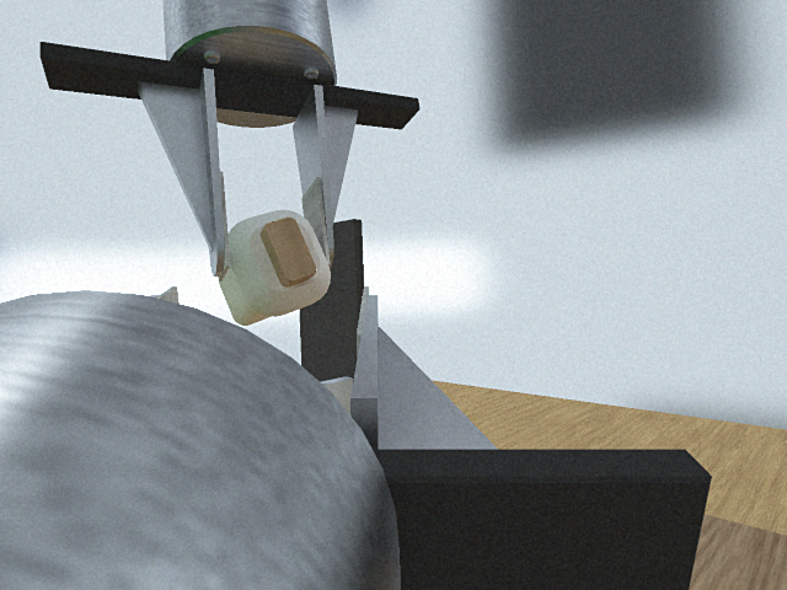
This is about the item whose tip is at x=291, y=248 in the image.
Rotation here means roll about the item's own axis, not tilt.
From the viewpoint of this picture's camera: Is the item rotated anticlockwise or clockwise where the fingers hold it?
Anticlockwise

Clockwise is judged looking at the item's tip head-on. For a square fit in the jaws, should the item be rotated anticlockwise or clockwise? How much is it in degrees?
Clockwise, 17.4°
